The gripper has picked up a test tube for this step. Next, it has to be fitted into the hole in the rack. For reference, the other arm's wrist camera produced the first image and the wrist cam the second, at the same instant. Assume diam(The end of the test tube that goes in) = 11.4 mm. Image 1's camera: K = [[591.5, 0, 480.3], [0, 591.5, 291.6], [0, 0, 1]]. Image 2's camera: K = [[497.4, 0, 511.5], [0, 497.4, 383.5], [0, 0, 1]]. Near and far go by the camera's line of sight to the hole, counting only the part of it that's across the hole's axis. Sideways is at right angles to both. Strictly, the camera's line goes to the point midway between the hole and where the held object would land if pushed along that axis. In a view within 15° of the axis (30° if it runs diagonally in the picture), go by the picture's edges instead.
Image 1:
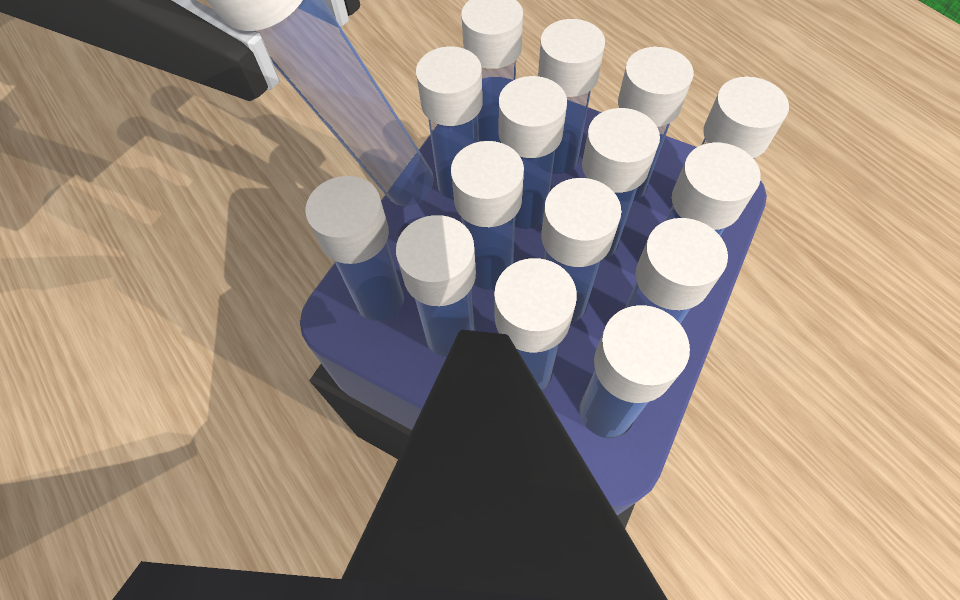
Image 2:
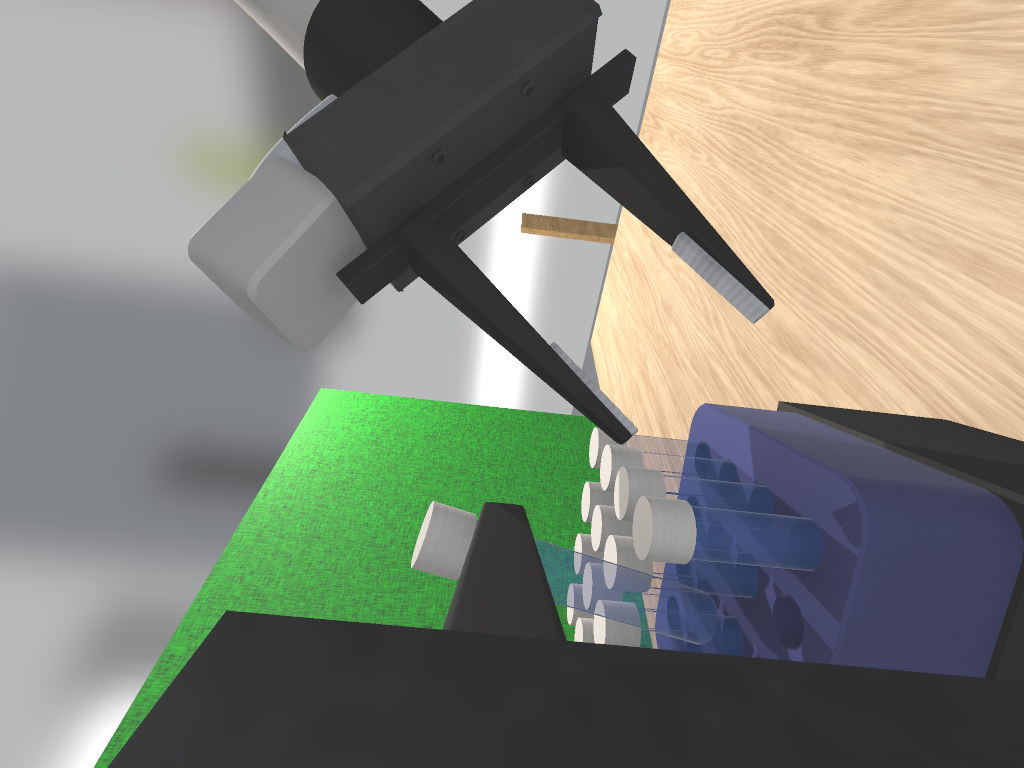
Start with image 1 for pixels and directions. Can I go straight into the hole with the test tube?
Not yet. Swing the test tube's tail end 13° right and 8° to the far side, pivoting on its tip. Shift the test tube 1 mm to the near side. Then push it straight in.
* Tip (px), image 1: (410,184)
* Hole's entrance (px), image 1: (421,236)
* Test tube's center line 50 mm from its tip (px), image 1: (294,28)
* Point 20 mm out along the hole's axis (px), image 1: (410,187)
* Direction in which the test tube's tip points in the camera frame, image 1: [0.22, 0.28, 0.93]
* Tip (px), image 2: (702,618)
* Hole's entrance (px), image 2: (787,621)
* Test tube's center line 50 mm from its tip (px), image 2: (500,557)
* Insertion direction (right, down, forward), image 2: [0.99, 0.11, 0.04]
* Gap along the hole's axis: 20 mm
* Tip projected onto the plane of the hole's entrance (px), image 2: (788,626)
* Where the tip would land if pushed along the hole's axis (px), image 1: (420,233)
